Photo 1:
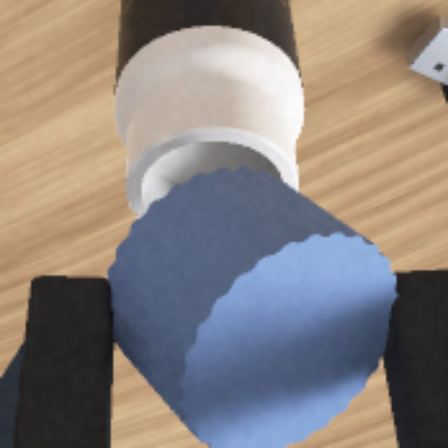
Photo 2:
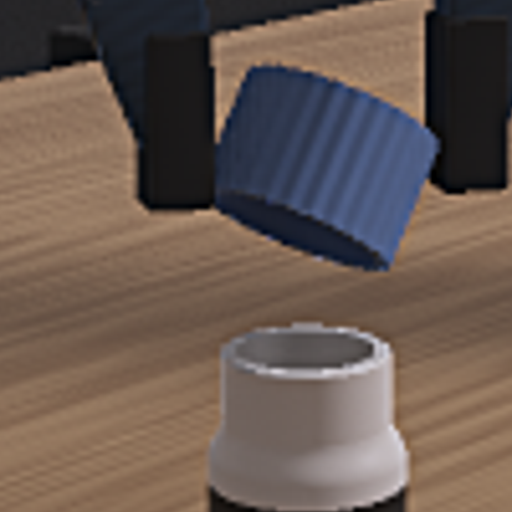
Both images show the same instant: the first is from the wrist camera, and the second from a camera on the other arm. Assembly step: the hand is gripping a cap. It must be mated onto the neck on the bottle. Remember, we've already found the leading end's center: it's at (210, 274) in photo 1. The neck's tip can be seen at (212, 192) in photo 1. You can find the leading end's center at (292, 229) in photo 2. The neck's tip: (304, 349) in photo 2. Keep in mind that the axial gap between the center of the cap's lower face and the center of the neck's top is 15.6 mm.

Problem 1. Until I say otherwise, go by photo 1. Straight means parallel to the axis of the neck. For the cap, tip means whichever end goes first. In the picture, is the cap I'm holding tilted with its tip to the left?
Yes
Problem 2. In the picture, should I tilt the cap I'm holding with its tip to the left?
No
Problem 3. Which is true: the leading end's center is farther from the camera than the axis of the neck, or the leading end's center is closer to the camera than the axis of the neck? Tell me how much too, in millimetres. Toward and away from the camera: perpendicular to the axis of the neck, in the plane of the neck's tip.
2.8 mm closer
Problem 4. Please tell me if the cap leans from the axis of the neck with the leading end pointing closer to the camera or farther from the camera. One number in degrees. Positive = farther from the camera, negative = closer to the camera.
18
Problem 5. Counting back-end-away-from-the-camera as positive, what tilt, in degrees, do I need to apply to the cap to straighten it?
18 degrees
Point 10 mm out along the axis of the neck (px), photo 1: (214, 252)
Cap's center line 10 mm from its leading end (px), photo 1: (257, 316)
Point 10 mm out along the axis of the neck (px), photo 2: (303, 276)
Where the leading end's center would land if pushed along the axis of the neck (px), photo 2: (294, 343)
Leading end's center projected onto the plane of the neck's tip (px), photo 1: (207, 176)
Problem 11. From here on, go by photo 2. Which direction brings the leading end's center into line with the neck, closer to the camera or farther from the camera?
Closer
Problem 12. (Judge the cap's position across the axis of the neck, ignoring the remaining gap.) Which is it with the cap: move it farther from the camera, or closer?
Move it closer to the camera, 2.6 mm.
